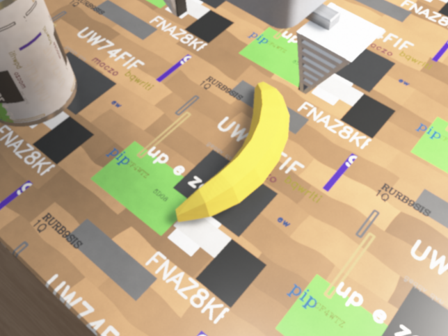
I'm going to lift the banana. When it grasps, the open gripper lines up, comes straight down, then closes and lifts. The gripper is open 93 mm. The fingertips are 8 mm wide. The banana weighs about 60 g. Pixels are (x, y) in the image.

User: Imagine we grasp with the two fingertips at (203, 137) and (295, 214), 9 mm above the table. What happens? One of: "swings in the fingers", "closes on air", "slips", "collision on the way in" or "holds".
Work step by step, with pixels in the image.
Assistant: Way in: clear.
The fingers overlap it by 17 mm from their tips.
Width at the pads: 30 mm
Once gripped, the pads press on it about 5° from head-on.
Weight: about 60 g
Center of mass: (251, 150), 19 mm horizontally from the middle of where it's gripped
The pads can hold that.
Answer: holds
